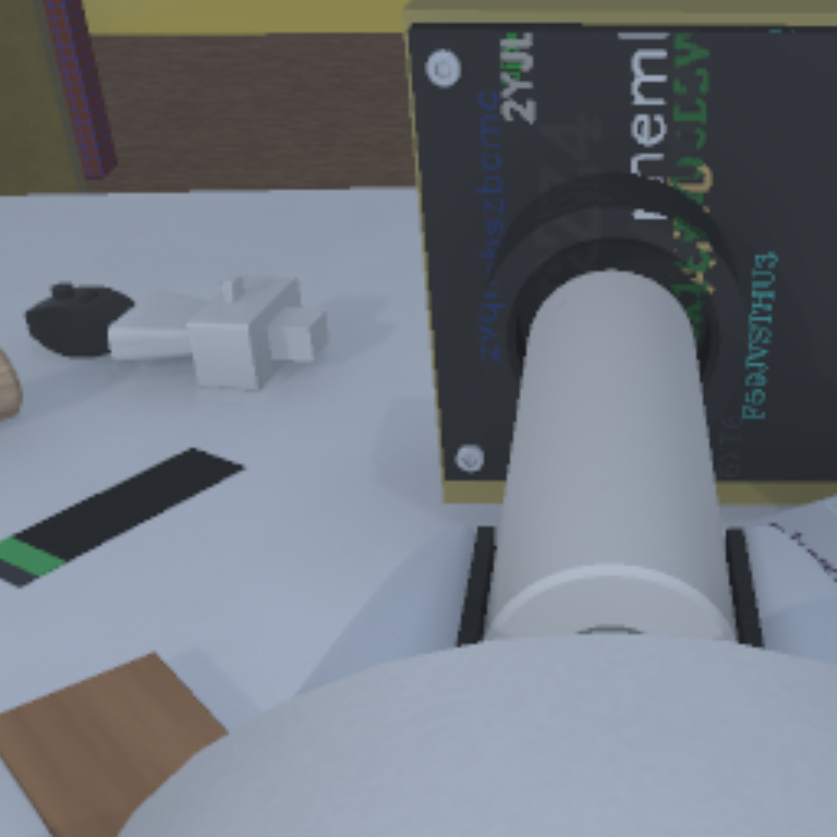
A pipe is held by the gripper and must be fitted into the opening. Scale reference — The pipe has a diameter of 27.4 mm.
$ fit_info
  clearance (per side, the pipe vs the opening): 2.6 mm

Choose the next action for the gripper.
It's lined up and straight, so slide it straight in.
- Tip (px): (611,352)
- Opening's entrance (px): (613,343)
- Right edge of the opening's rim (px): (711,343)
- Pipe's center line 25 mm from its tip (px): (611,419)
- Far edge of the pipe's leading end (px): (610,427)
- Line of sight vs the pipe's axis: 22.6 degrees
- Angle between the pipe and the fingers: 0.4 degrees
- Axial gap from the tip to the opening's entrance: 3 mm
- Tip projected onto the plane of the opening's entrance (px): (611,344)
